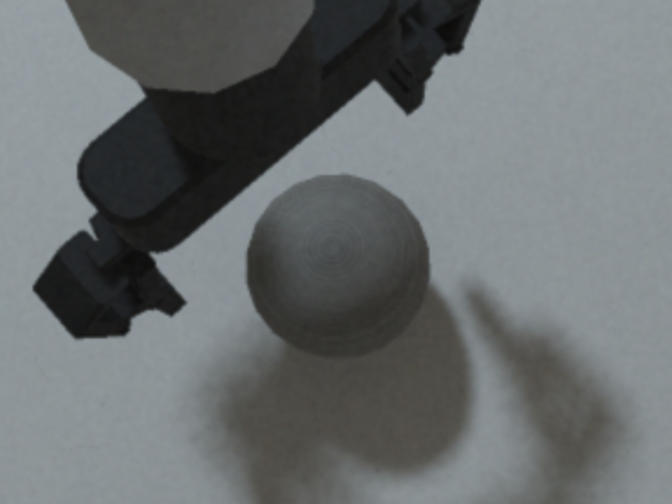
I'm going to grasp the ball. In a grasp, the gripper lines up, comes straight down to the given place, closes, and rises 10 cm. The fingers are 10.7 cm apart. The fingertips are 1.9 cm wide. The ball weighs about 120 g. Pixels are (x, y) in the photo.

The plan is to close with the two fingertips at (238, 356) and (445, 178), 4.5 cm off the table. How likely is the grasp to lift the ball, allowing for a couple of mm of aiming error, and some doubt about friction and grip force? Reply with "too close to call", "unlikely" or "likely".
likely
